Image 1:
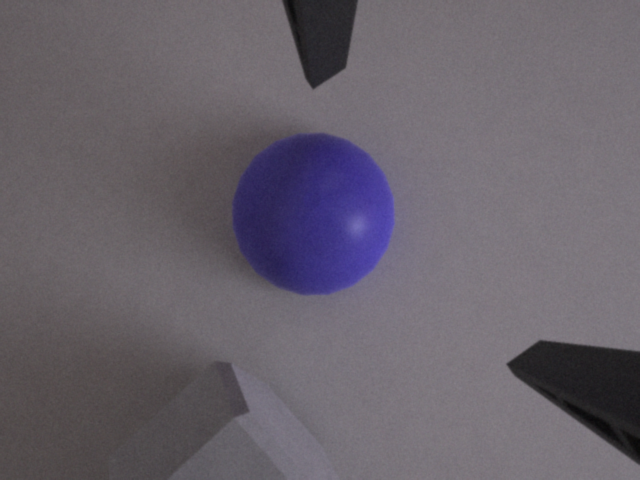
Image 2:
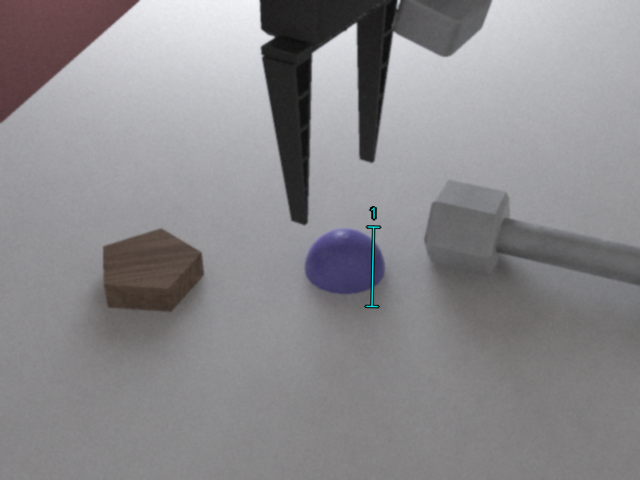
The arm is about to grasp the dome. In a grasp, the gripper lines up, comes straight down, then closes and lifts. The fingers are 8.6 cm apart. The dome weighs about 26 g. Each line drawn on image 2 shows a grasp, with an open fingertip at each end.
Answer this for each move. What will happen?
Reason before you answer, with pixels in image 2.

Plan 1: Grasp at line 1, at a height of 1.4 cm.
Open fingertips: [371, 306] and [373, 227]
Way in: clear.
The fingers overlap it by 1.0 cm from their tips.
They meet a corner or a slope.
That's too steep for friction to hold.
Answer: It slips out as the fingers close.
